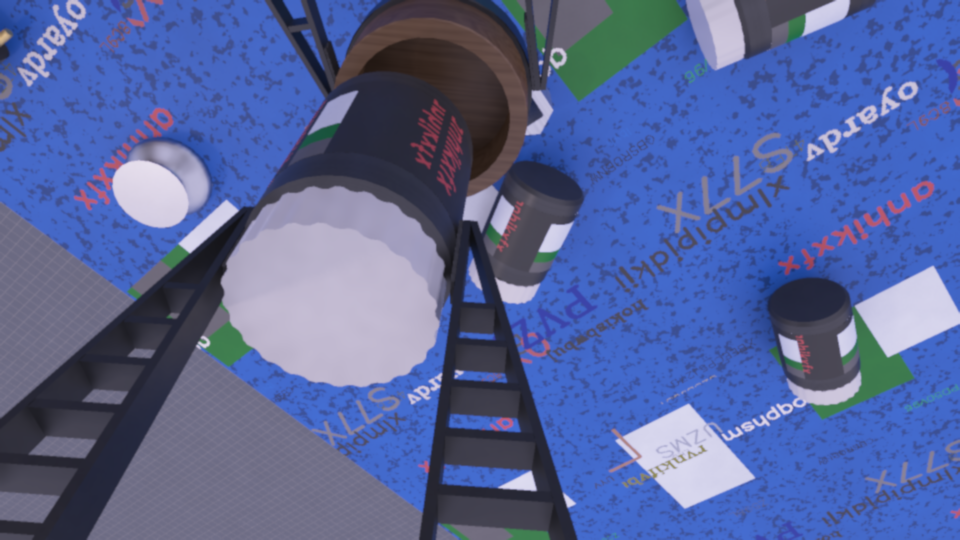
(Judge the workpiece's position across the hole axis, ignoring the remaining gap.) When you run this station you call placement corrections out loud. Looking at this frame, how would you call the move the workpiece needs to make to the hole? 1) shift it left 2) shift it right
2
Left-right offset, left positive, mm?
7 mm
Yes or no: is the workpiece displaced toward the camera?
No
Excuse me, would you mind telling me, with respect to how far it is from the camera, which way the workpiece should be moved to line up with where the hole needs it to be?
Nearer the camera
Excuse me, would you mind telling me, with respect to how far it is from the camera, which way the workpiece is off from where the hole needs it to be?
Too far from the camera
